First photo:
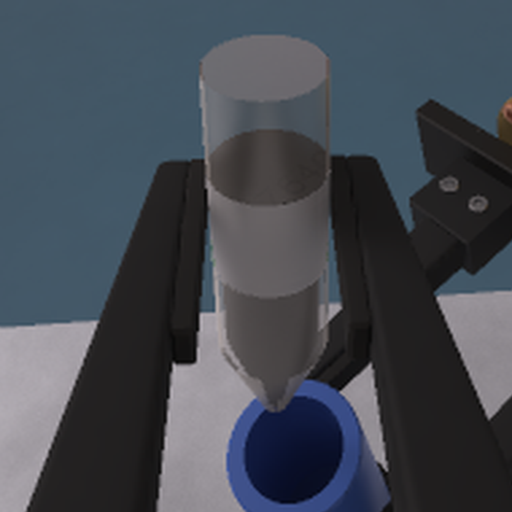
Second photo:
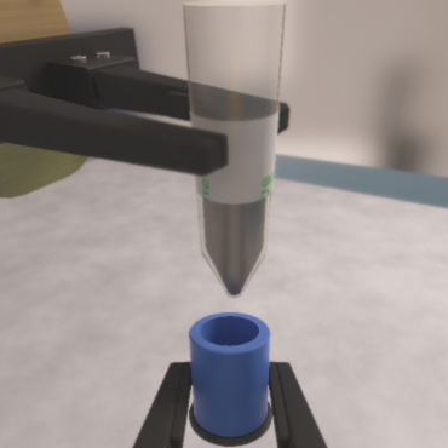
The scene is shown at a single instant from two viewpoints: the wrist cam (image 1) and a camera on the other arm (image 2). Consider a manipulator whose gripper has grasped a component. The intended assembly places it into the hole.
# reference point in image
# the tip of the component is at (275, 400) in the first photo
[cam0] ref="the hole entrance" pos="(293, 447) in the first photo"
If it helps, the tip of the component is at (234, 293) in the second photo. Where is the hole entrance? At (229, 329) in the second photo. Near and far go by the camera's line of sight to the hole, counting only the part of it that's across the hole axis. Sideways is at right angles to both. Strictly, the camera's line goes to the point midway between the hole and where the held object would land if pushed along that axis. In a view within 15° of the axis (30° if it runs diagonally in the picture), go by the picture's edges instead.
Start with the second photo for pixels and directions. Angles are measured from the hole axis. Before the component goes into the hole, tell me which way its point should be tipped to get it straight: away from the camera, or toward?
Toward
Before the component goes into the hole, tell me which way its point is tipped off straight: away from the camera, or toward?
Away
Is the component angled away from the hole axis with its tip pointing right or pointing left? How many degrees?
0°
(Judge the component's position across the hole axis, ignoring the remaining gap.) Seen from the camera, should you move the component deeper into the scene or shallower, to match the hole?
Deeper
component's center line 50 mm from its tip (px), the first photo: (266, 120)
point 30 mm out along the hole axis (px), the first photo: (238, 345)
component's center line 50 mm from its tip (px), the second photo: (234, 63)
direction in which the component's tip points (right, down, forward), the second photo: [0.01, 0.76, 0.65]
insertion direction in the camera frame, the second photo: [0.01, 0.92, 0.40]
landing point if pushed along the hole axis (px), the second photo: (234, 332)
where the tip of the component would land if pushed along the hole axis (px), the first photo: (293, 435)
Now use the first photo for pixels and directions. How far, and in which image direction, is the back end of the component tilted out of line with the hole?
17° to the right
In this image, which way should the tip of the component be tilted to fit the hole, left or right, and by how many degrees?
Right, 17 degrees
